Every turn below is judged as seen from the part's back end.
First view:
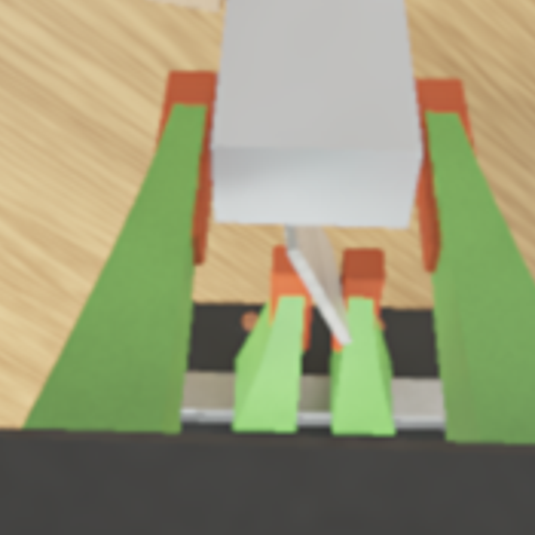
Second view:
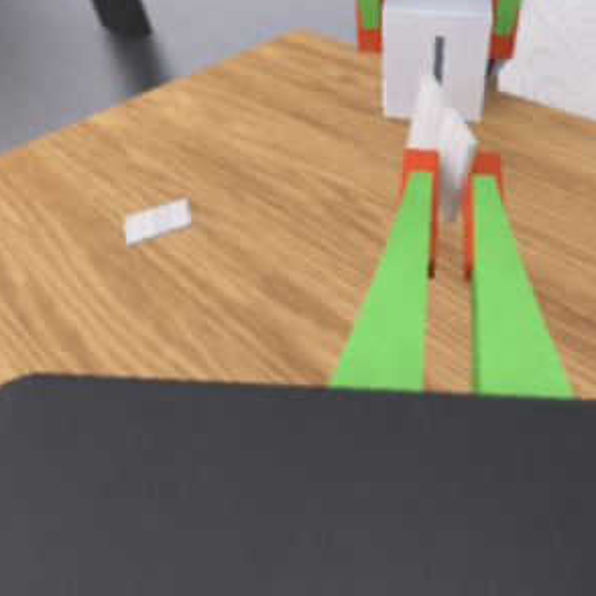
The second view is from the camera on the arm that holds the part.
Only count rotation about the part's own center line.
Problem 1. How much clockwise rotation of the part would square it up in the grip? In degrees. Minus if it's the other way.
-8
